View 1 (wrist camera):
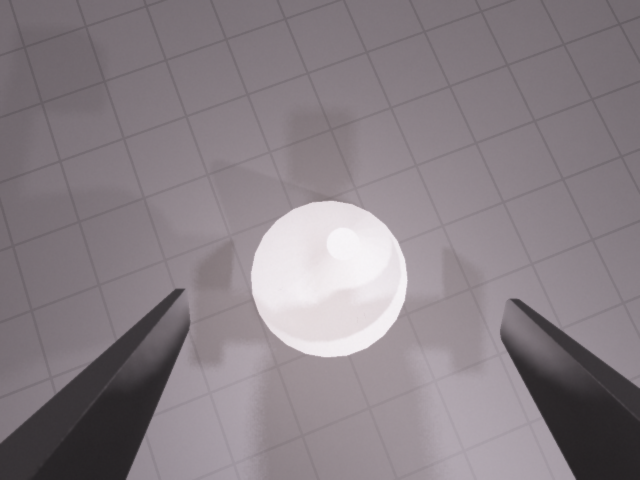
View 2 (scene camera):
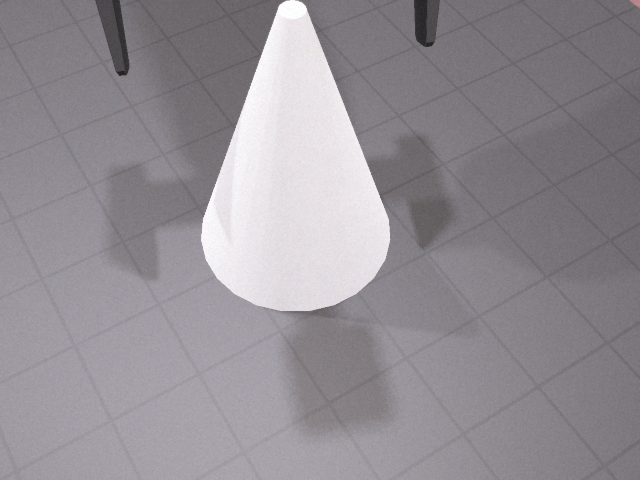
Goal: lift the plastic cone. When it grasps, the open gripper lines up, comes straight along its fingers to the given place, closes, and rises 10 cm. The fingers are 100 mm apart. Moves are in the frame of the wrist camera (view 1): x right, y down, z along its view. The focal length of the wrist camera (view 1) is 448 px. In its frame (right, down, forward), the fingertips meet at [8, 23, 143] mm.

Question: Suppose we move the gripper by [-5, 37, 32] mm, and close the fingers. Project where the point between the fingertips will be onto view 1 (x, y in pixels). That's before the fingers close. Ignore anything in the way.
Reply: [327, 393]

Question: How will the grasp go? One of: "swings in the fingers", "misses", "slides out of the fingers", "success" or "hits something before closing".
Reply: misses

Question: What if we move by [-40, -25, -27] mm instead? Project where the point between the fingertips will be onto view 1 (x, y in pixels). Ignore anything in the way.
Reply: [197, 233]

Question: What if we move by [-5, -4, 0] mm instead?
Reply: [329, 297]

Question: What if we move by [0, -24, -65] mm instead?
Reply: [368, 235]

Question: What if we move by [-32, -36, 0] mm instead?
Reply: [244, 197]
